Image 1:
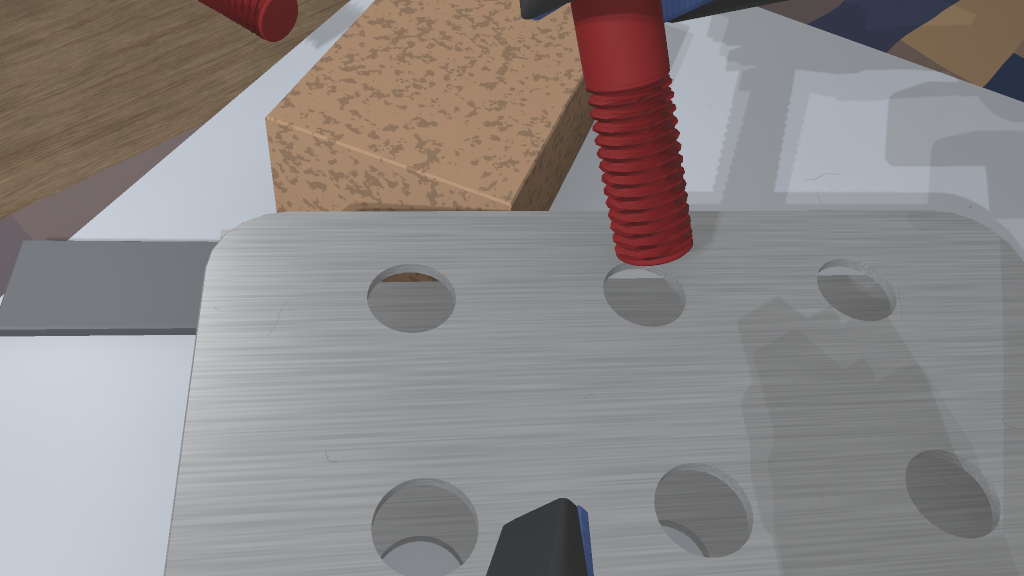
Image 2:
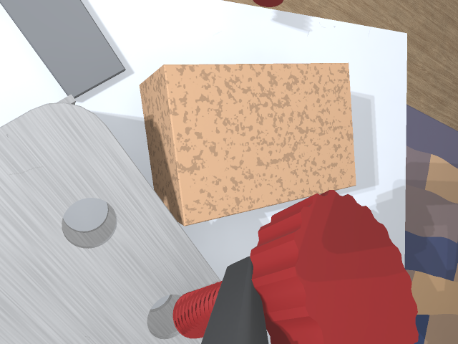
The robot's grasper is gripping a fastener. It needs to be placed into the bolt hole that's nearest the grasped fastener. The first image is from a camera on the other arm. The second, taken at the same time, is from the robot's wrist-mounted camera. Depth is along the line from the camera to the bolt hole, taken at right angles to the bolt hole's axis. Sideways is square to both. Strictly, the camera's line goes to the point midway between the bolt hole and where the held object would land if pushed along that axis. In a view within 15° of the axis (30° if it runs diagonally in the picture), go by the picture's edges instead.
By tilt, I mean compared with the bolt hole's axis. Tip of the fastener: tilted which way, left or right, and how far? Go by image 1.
26° to the right
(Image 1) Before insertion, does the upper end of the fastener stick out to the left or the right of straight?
left
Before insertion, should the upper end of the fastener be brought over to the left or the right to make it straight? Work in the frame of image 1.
right
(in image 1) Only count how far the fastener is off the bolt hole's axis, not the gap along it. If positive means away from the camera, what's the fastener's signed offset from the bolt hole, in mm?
+8 mm
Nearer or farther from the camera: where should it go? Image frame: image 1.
nearer
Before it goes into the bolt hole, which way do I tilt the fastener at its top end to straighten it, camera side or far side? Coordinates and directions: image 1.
Camera side
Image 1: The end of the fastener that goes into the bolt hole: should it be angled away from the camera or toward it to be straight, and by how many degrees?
Away from the camera, 16°
